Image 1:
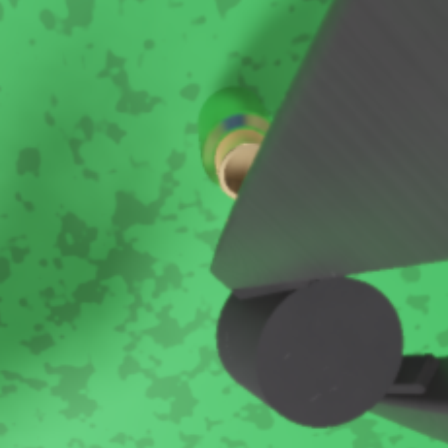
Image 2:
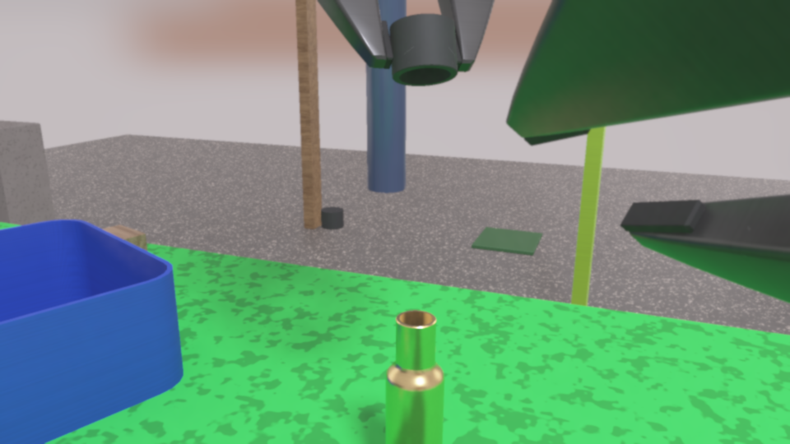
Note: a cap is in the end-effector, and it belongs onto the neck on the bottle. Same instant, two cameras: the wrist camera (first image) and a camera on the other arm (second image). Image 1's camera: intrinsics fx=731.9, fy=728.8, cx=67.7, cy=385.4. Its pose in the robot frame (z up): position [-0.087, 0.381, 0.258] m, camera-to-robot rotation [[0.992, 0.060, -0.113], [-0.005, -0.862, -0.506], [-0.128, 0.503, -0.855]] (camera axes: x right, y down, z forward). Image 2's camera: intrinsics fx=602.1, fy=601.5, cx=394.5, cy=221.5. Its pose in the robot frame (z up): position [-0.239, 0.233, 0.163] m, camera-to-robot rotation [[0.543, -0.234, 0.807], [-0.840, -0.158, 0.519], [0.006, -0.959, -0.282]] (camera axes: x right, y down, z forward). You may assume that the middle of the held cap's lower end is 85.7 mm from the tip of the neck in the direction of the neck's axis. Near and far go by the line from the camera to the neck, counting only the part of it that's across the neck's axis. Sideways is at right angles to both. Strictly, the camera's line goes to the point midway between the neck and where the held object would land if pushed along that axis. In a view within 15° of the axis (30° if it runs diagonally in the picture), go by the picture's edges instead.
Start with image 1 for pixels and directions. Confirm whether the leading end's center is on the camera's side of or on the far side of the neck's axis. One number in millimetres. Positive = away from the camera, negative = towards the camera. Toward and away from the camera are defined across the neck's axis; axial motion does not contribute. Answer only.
2
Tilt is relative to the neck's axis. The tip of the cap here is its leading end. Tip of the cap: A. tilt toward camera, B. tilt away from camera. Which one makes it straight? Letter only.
A
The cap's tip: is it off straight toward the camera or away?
Away, by 8°.
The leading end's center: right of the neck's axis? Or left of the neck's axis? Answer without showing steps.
left
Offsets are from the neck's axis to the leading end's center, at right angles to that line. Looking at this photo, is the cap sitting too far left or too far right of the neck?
It's sitting too far left.
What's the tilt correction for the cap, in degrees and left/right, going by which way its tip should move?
20° right
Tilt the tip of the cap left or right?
Right
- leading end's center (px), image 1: (280, 330)
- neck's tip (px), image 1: (248, 173)
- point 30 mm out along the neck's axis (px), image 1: (259, 208)
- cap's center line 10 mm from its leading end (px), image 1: (309, 344)
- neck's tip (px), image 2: (416, 318)
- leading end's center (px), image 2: (424, 76)
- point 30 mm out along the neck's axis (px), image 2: (417, 239)
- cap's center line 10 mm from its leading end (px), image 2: (423, 46)
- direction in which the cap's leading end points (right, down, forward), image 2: [0.05, 1.00, -0.08]
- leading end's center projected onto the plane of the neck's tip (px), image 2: (420, 321)
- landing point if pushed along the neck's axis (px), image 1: (239, 183)
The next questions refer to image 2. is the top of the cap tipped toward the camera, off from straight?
no
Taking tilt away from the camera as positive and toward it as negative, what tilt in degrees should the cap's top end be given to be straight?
-21°
